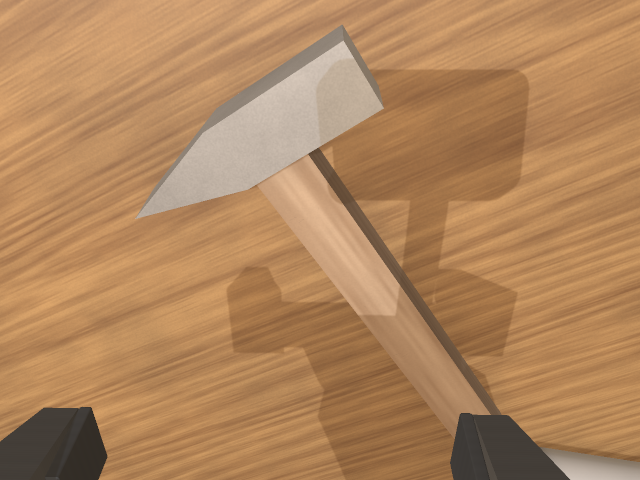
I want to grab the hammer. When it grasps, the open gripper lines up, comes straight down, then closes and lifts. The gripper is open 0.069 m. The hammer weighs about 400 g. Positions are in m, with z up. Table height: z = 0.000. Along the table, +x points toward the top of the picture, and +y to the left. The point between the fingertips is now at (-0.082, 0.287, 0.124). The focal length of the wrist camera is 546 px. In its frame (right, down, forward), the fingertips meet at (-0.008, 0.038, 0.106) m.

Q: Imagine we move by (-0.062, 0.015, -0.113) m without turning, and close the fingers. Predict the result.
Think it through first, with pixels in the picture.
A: Open fingertips: (190, 308) and (350, 310)
Their height above the table: 0.011 m
Way in: a finger hits the hammer at (353, 309).
Answer: A finger hits the hammer on the way in.
